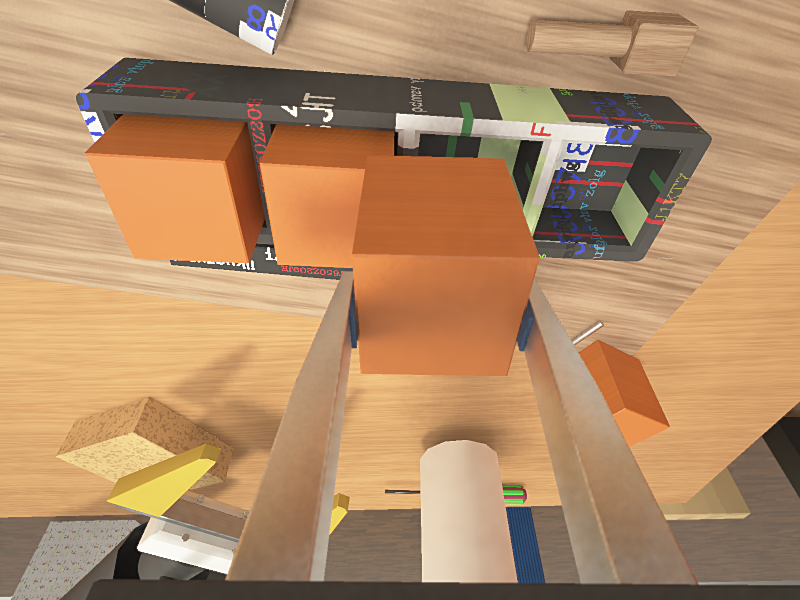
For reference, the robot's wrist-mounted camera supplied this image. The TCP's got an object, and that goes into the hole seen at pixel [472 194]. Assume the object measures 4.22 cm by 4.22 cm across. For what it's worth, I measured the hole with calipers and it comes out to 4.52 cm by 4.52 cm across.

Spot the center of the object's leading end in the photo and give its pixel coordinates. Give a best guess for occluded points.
x=431, y=215
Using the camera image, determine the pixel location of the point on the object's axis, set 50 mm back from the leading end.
x=439, y=317
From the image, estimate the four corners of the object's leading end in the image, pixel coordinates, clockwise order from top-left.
x=369, y=156, x=501, y=159, x=483, y=264, x=372, y=262
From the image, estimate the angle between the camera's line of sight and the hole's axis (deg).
33 degrees
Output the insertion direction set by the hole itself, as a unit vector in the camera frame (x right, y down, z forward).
[-0.01, -0.72, 0.70]
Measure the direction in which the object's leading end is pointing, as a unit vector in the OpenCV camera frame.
[0.00, -0.67, 0.74]
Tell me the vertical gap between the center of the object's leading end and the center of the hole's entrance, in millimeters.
25.5 mm
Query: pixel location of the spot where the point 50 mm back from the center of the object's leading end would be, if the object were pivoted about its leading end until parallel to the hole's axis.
x=441, y=325
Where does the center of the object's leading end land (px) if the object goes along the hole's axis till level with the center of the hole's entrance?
x=428, y=176
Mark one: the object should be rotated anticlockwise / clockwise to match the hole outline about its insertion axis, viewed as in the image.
clockwise
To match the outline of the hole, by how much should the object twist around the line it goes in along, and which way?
Clockwise, 3°.
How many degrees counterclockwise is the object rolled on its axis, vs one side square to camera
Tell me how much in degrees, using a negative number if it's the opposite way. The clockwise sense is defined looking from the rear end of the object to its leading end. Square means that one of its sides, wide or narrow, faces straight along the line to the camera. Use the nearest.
-7
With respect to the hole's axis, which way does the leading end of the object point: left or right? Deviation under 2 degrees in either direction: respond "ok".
ok
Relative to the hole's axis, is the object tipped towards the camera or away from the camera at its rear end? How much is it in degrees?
Towards, 3 degrees
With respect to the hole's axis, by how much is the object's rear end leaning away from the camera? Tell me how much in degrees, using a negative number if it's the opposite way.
-3
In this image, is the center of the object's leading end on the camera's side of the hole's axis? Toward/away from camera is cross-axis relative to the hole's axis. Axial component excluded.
Yes
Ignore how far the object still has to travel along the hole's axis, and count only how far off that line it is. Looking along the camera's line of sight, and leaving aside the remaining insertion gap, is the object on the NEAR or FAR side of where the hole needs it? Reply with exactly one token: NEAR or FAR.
NEAR
